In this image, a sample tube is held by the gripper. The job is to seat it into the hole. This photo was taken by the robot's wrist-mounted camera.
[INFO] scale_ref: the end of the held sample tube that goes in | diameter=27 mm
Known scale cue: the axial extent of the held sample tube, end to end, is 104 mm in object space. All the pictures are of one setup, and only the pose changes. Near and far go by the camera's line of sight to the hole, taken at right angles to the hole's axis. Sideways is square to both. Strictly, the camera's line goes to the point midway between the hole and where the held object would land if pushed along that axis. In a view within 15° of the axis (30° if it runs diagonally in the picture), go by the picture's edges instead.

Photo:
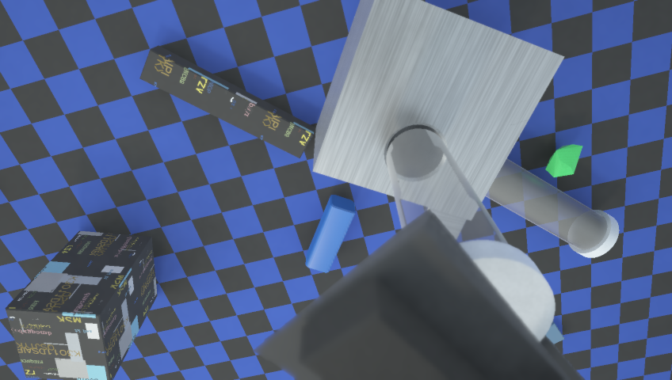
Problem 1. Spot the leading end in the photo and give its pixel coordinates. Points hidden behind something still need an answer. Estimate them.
(416, 156)

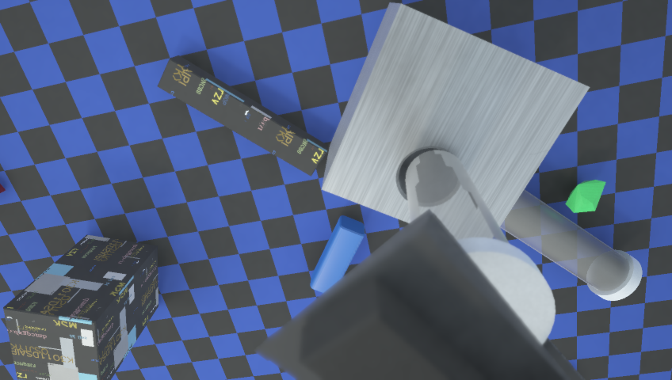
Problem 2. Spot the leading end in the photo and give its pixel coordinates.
(435, 178)

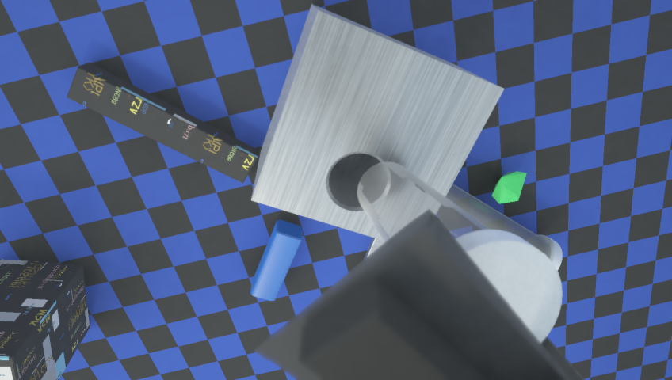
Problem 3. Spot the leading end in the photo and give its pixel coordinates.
(385, 190)

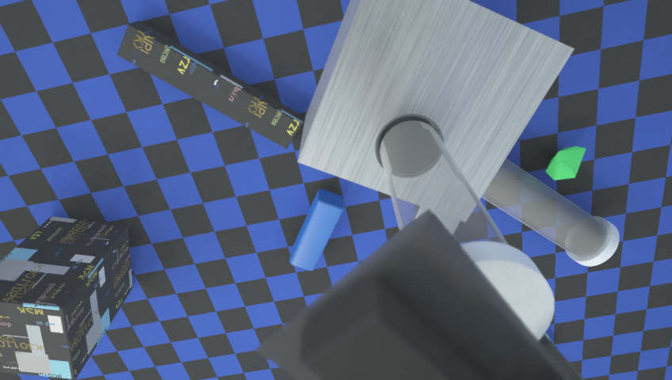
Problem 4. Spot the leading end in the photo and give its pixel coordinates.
(410, 148)

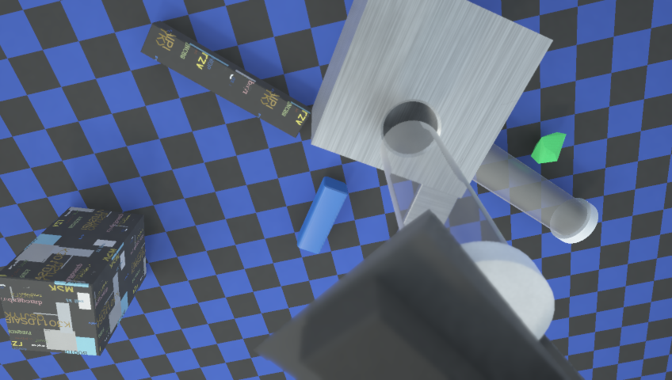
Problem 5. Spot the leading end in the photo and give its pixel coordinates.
(410, 148)

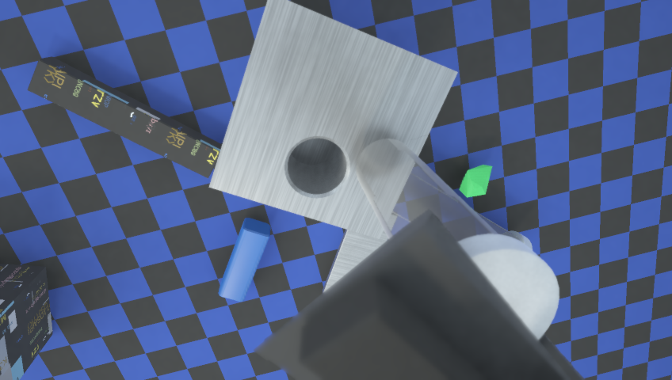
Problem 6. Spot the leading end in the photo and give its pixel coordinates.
(385, 167)
